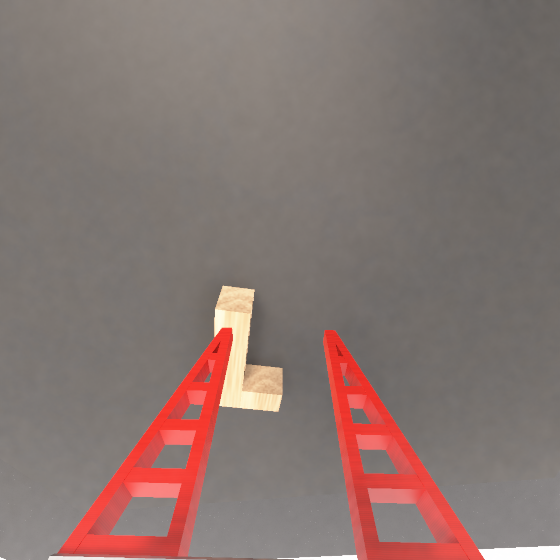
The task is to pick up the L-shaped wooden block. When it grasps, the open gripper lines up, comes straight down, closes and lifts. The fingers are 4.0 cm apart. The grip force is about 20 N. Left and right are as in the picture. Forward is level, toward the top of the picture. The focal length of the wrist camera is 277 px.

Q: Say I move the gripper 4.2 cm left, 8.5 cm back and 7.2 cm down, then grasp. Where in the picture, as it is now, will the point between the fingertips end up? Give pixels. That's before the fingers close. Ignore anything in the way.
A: [228, 348]

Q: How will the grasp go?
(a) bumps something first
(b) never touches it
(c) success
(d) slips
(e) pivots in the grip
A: c

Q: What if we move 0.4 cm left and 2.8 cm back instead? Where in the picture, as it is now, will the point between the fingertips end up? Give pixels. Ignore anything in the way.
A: [271, 377]

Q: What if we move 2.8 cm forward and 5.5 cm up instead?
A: [273, 418]

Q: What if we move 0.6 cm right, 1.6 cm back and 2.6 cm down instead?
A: [289, 322]

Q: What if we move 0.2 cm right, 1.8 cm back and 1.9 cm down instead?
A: [282, 335]
